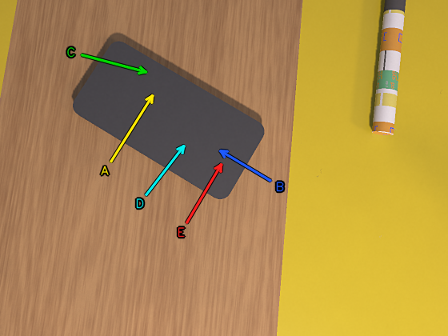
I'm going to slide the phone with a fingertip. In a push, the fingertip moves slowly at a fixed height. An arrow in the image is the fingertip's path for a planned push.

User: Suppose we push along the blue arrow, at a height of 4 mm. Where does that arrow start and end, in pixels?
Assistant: From [270, 180] to [220, 150]

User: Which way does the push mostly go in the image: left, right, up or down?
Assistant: left

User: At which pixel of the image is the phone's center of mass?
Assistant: [168, 119]

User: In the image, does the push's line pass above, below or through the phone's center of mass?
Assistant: Through it

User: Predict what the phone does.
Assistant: It slides along with almost no turn.
